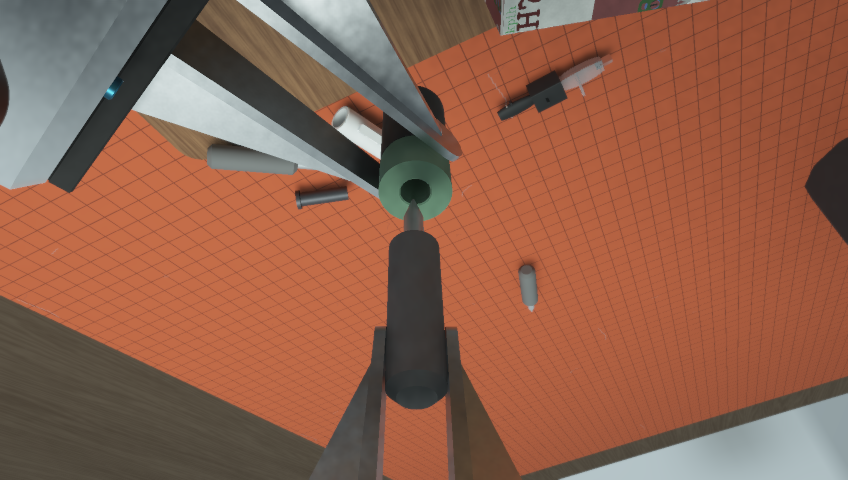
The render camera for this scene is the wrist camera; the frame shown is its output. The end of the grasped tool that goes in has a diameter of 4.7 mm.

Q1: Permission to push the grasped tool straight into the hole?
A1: Not yet. Tilt the grasped tool's back end 2 degrees nearer to the camera, pivoting on its tip. Then guide it straight in.

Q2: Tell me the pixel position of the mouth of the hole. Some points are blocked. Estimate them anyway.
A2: x=415, y=192

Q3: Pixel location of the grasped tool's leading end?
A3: x=413, y=200

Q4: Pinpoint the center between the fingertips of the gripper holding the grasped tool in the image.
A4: x=416, y=336

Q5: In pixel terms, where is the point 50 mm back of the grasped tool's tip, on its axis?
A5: x=416, y=365

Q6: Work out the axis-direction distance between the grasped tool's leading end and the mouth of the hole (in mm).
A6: 3.4 mm

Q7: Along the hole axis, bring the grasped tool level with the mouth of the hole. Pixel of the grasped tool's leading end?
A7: x=413, y=192

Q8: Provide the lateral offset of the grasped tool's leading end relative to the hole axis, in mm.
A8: 0.6 mm
